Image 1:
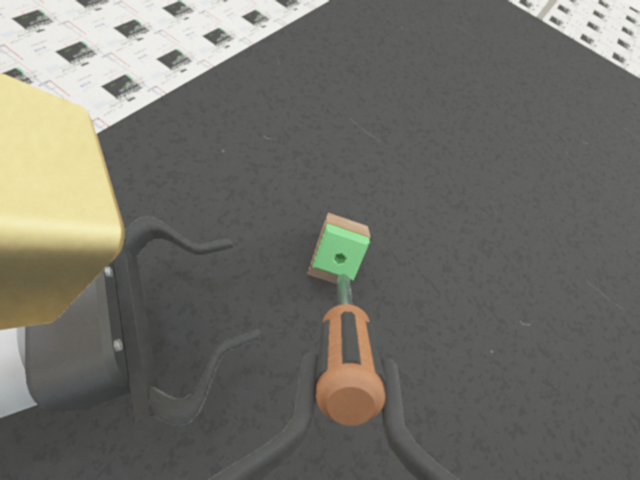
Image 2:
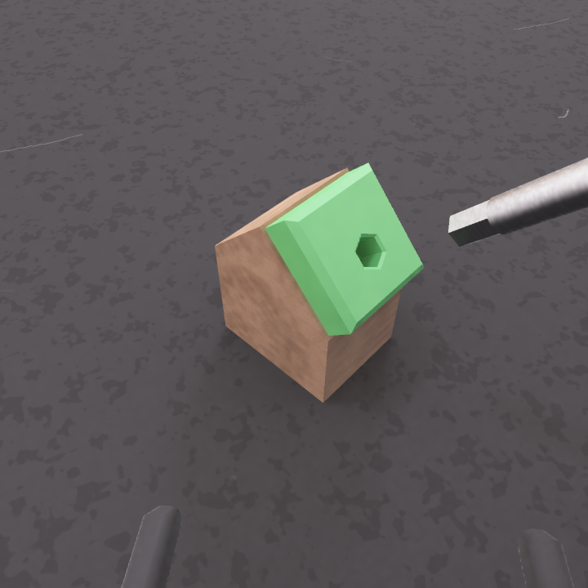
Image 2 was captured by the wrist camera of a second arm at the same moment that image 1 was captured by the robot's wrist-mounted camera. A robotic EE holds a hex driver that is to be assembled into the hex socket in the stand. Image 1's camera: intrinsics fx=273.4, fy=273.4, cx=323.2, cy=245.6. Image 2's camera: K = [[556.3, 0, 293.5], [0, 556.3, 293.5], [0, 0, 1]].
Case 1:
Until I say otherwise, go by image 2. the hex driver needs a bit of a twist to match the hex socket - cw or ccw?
cw
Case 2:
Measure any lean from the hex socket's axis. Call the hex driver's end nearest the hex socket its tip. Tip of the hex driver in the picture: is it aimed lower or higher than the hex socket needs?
lower
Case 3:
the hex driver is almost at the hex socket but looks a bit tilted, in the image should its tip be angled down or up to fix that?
its tip should be angled up.
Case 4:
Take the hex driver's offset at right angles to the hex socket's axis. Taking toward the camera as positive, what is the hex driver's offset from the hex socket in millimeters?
-3.1 mm
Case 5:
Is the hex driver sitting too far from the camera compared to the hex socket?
Yes
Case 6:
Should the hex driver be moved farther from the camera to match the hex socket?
No
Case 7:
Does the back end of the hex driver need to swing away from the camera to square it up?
Yes
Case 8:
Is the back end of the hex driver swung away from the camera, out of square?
No
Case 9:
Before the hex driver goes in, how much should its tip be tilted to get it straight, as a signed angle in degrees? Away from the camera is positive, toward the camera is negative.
-2°
